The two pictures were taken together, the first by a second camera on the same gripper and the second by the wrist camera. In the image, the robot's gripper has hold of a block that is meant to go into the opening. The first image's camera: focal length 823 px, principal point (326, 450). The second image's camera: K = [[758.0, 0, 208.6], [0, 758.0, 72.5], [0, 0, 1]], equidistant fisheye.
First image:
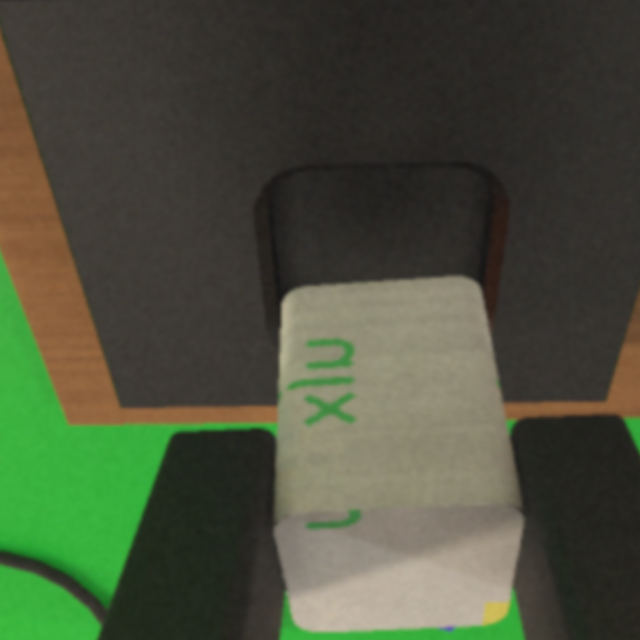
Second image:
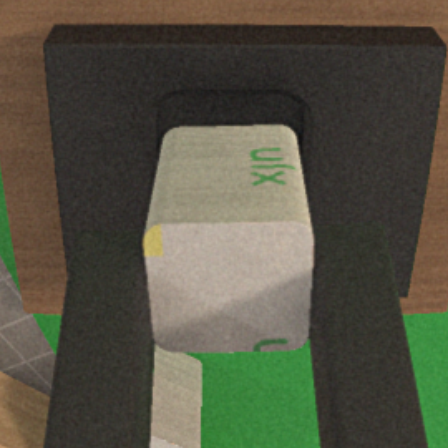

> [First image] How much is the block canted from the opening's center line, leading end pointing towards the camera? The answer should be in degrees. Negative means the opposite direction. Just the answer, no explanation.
3
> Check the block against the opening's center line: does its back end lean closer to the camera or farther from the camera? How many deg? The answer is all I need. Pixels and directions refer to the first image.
Farther, 3°
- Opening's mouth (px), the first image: (380, 274)
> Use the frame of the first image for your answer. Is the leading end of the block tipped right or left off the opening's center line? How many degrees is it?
Left, 1°
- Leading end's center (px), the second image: (230, 185)
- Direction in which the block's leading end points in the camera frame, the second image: [0.03, -0.35, 0.94]
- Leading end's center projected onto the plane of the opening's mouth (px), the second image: (229, 150)
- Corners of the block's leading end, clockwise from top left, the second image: (161, 127), (296, 124), (295, 238), (169, 240)
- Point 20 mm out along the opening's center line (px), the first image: (383, 359)
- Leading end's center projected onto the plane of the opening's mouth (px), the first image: (380, 292)
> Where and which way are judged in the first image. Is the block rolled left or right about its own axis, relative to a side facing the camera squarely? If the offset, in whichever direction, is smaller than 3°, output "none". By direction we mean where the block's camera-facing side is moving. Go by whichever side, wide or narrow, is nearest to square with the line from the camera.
none
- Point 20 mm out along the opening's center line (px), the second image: (231, 211)
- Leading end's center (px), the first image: (383, 354)
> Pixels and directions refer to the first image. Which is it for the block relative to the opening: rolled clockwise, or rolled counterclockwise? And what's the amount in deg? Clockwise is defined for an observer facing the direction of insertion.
Counterclockwise, 2°
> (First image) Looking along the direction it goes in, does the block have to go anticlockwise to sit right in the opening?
No
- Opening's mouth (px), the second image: (230, 164)
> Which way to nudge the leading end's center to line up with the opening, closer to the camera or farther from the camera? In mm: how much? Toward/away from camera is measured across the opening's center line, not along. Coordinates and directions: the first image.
Closer, 3.5 mm
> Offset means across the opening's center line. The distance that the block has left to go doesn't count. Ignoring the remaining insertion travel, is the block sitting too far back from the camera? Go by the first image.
Yes.
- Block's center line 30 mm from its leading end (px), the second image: (230, 265)
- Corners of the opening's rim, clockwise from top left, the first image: (262, 179), (501, 173), (478, 354), (281, 357)
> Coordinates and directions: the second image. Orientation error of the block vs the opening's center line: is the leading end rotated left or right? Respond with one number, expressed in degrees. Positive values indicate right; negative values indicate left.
1
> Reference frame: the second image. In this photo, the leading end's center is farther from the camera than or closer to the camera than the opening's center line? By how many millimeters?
Closer, 3.5 mm
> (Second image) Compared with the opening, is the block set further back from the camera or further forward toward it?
Further forward
